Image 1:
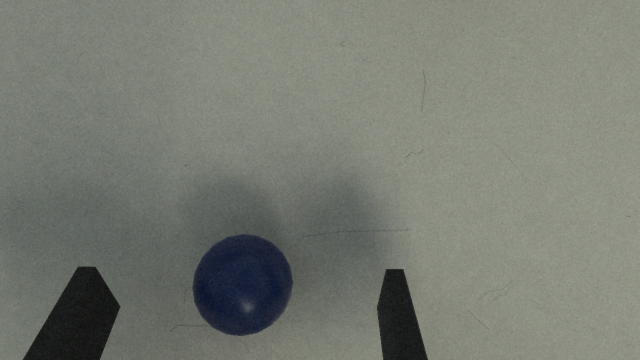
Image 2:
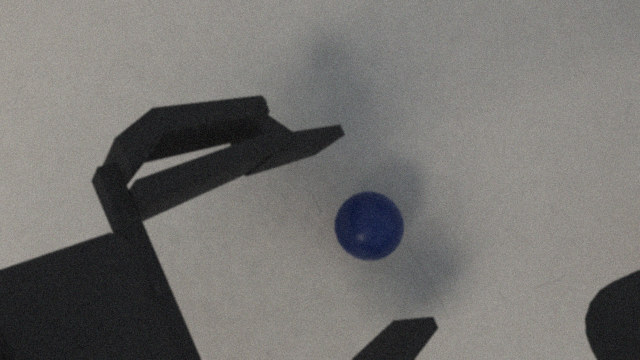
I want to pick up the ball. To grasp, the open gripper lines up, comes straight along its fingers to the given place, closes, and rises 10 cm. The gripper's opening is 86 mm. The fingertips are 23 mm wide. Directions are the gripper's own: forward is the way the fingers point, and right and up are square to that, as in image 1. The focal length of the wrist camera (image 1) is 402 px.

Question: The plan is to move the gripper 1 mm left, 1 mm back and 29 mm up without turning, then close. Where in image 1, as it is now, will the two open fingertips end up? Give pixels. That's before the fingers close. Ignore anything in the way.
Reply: [65, 231] and [390, 233]

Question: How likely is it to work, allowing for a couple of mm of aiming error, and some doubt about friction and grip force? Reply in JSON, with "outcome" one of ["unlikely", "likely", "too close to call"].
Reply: {"outcome": "unlikely"}

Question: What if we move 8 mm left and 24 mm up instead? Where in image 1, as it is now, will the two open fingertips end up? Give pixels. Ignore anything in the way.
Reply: [48, 240] and [362, 243]

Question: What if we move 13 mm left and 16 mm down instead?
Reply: [86, 313] and [337, 314]

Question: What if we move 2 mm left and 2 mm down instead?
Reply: [104, 291] and [373, 293]

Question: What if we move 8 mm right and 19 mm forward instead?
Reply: [151, 239] and [396, 241]
